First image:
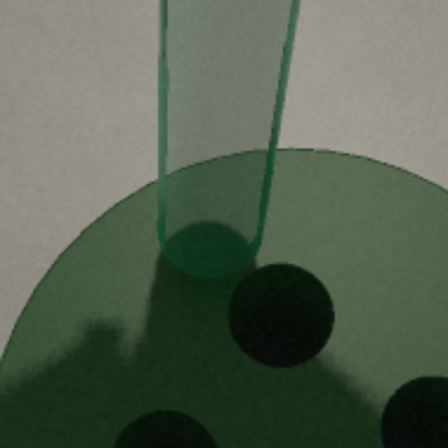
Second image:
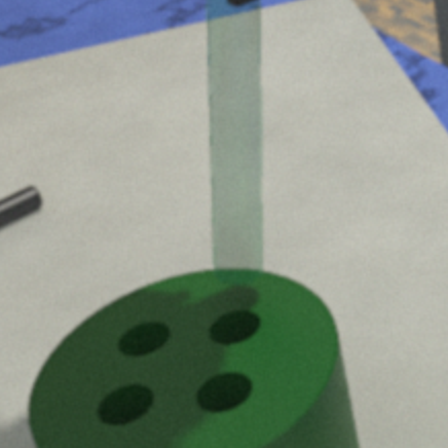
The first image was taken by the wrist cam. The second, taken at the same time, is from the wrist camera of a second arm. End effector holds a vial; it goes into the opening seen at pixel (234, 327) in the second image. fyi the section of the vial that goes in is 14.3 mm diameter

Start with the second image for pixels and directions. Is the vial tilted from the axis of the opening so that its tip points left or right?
left
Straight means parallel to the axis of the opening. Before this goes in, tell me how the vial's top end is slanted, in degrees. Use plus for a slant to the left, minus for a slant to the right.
-10°
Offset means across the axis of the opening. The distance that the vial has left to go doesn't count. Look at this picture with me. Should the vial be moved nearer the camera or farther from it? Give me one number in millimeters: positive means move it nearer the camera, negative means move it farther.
+12.6 mm
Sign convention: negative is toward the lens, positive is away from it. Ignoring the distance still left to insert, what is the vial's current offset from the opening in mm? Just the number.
12.6
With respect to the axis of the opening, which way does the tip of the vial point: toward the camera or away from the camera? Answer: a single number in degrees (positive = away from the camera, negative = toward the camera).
-1
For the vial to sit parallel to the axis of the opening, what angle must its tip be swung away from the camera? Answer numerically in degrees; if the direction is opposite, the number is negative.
1
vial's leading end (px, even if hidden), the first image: [209, 234]
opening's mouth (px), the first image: [281, 314]
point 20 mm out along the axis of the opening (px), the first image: [285, 277]
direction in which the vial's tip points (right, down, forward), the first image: [-0.04, 0.52, 0.85]
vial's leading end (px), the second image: [238, 272]
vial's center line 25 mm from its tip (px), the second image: [237, 195]
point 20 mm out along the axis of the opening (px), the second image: [221, 267]
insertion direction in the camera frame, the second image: [0.14, 0.92, 0.37]
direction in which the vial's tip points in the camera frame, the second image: [-0.03, 0.95, 0.32]
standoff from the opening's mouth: 8.6 mm
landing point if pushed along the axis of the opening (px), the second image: [243, 297]
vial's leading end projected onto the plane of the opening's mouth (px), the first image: [211, 251]
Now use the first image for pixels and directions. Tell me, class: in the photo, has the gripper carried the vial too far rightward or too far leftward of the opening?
It has carried it too far leftward.
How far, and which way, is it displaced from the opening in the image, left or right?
9.7 mm left
